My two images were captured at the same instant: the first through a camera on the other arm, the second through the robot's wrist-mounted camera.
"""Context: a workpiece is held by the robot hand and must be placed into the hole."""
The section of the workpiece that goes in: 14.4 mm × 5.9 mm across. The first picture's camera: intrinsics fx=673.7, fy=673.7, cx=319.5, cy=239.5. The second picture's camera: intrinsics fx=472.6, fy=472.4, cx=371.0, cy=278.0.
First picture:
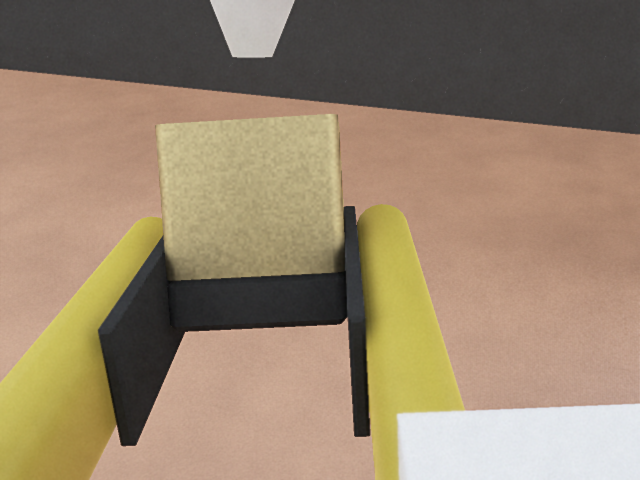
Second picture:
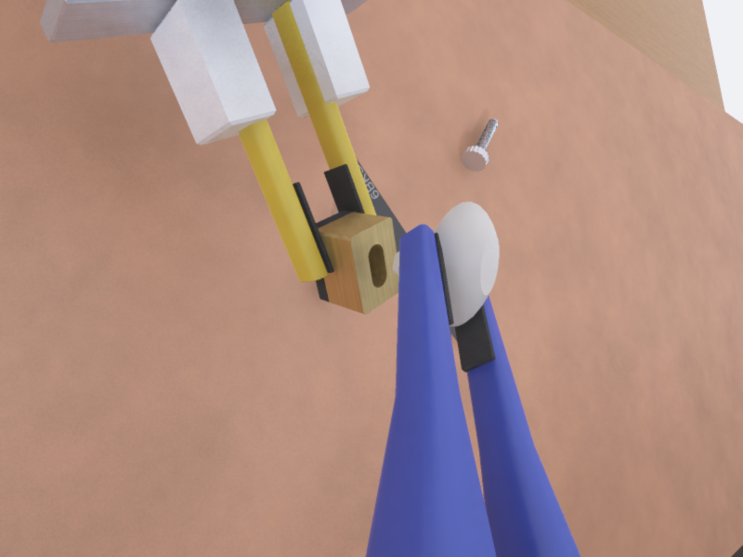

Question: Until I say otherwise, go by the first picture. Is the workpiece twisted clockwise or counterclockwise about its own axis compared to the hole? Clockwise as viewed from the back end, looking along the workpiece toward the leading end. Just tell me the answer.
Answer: Clockwise
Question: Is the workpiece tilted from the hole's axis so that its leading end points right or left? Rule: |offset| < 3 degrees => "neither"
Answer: Left
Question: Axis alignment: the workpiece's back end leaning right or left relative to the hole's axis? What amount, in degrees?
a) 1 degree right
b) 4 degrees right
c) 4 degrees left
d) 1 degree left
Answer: b
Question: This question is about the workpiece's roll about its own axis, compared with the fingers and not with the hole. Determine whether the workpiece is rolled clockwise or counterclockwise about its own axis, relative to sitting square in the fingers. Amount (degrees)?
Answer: 22 degrees counterclockwise
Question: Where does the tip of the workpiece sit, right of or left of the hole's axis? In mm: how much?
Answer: 0 mm
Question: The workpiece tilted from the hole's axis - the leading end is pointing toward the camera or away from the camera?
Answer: Away
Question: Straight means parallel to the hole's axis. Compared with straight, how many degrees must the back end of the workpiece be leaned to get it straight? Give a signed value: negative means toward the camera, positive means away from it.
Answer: +13°
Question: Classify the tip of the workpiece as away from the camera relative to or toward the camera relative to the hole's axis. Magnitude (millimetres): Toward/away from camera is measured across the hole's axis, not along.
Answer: 3 mm toward
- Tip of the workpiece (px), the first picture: [252, 56]
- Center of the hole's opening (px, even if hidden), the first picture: [260, 128]
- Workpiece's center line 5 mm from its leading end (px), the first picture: [252, 15]
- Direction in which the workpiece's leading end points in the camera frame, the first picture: [-0.04, 0.95, 0.31]
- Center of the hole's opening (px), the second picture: [377, 266]
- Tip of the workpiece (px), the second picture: [396, 262]
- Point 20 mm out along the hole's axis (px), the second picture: [424, 277]
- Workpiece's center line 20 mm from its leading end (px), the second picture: [439, 263]
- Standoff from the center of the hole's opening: 9 mm
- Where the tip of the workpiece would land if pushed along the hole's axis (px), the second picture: [376, 258]
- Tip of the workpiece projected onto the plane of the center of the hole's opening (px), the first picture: [257, 126]
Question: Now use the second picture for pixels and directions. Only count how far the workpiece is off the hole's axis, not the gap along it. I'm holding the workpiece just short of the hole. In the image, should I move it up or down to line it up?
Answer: down
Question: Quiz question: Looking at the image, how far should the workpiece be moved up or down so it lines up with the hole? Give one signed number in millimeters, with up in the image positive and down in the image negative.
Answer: -3 mm
